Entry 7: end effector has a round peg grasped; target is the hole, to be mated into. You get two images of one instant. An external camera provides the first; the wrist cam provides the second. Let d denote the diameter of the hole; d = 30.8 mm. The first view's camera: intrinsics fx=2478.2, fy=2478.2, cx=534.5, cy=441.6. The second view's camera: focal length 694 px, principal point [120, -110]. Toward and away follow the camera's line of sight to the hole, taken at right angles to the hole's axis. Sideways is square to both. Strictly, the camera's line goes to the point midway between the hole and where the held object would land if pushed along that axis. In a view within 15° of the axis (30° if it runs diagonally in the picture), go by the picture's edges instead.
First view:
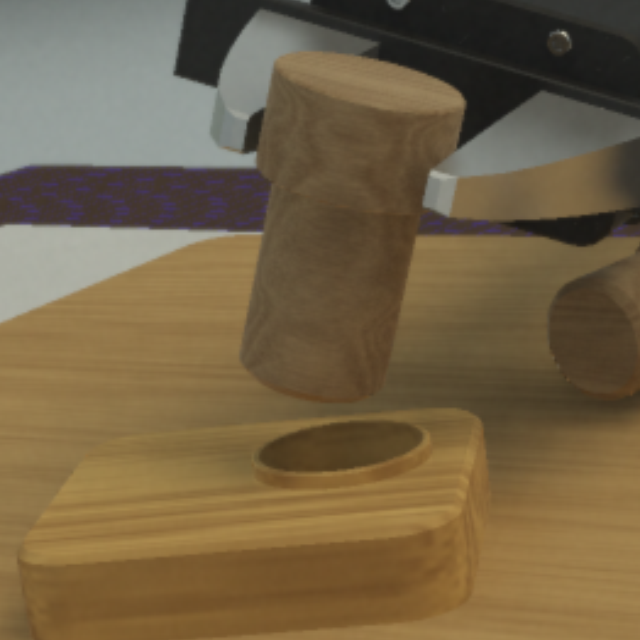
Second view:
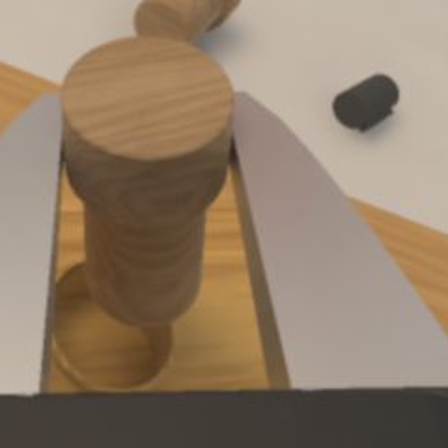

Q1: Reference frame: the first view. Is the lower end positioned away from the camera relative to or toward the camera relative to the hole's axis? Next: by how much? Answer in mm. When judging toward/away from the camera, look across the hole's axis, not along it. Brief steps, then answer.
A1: The first view: lower end at [310, 378], hole at [341, 445]
The second view: lower end at [143, 275], hole at [111, 319]
Let g be the gap along the axis, d the offset away from the first view's camera, and s the offset to the right in the first view
s ≈ -4.0 mm
In the first view it looks 12.9 mm out along the axis: 0.96 g + 0.28 d = 12.9
In the second view it looks 1.9 mm across the axis (right is positive): 0.76 d - 0.65 s = 1.9
Solving: g = 13.7 mm, d = -0.9 mm
Answer: toward, 0.9 mm

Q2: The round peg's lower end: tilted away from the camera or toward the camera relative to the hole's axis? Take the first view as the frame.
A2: away

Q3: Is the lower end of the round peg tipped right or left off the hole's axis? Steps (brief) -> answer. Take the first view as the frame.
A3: Lower end at [310, 378]
50 mm back along its center line: [363, 116]
If it were straight, that would be at [273, 107]
The difference has a component of 87.9 px right
At about 5.68 px/mm, that's 87.9 / 5.68 = 15.5 mm
Its top leans asin(15.5 / 50) = 18° that way, so its lower end points left
Answer: left
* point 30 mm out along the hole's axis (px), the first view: [320, 288]
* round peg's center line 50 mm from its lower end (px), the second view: [146, 114]
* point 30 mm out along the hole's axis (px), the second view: [154, 234]
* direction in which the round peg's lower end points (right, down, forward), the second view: [0.00, 0.90, 0.44]
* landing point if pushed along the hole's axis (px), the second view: [124, 311]
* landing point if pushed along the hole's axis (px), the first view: [320, 450]
